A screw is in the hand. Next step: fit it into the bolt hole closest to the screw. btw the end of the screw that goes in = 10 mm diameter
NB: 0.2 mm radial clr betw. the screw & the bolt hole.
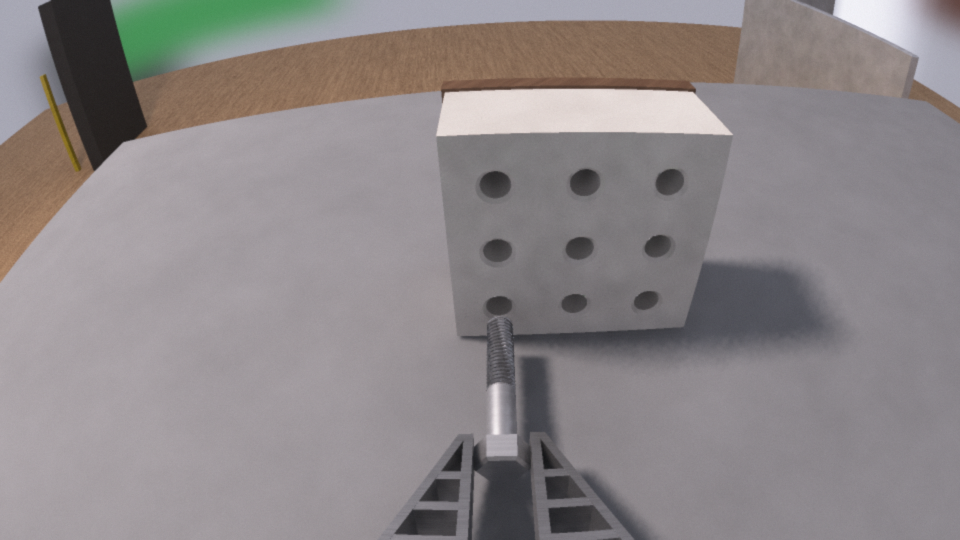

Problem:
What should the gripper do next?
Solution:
It's lined up and straight, so guide it straight in.

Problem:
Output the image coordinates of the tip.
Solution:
(499,324)

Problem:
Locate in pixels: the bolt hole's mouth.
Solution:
(499,308)

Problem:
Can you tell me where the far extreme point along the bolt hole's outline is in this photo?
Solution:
(499,317)

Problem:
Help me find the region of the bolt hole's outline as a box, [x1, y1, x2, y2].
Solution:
[486, 298, 512, 317]

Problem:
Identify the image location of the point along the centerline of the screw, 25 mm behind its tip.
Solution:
(500,376)

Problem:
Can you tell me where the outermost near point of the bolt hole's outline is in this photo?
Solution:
(499,298)

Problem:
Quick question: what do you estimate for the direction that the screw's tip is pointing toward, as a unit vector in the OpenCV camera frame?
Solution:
[0.02, -0.63, 0.77]

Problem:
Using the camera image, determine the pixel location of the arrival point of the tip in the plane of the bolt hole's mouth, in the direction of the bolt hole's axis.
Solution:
(499,308)

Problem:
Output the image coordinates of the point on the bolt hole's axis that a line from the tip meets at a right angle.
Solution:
(499,324)
